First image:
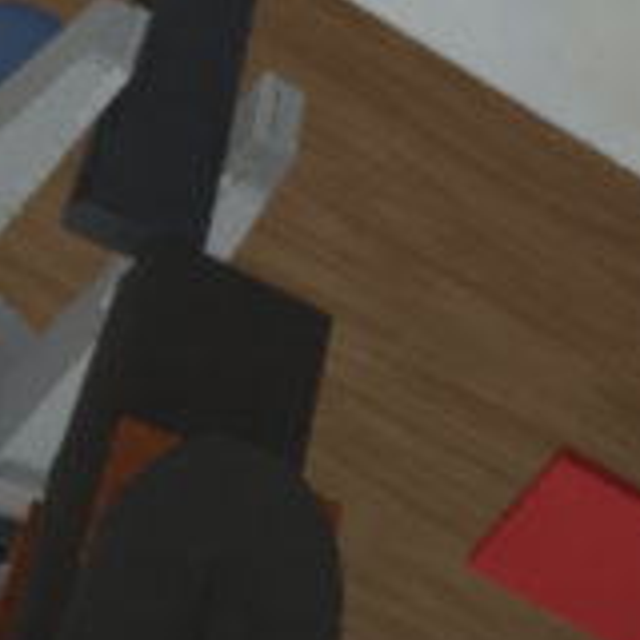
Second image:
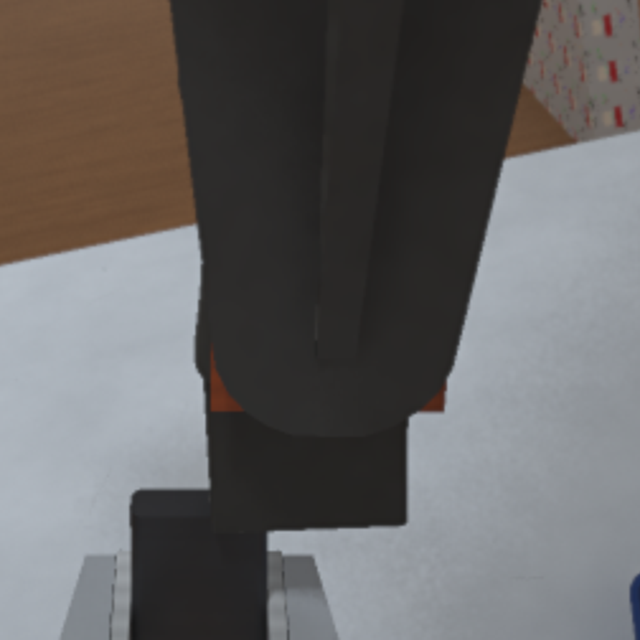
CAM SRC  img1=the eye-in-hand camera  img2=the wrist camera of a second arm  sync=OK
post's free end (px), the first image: (133, 241)
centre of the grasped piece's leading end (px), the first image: (227, 297)
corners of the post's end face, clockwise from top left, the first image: (78, 197), (209, 256), (185, 283), (55, 226)
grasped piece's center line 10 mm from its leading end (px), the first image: (195, 411)
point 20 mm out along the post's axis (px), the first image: (71, 478)
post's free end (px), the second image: (199, 502)
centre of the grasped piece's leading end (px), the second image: (306, 497)
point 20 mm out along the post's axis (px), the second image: (199, 303)
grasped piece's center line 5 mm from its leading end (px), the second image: (305, 452)
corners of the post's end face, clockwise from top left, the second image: (131, 488), (267, 488), (269, 516), (129, 516)
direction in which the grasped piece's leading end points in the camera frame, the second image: [0.05, 0.93, 0.36]
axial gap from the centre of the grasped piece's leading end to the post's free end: 0.9 mm
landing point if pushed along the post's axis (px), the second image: (306, 505)
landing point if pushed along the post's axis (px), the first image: (229, 288)

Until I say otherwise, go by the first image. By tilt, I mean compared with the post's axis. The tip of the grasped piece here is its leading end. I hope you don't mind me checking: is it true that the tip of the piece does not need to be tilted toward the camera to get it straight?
Yes

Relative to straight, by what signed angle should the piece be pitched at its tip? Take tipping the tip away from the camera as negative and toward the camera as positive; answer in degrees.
-4°

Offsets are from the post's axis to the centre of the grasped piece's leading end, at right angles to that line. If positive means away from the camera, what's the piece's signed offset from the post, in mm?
+4.0 mm

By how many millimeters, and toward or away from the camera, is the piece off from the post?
4.0 mm away from the camera.

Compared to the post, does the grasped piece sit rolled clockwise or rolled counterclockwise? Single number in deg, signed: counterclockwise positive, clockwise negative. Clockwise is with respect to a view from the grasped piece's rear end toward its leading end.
0

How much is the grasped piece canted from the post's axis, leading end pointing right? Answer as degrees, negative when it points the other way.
+4

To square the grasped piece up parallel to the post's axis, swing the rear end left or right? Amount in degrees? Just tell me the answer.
right, 4°

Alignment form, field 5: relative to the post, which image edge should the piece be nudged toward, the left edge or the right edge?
Left edge

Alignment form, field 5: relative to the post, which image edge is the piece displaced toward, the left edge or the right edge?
Right edge

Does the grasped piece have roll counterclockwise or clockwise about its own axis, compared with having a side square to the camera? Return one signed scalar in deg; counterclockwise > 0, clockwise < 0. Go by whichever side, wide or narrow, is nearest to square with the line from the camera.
-21
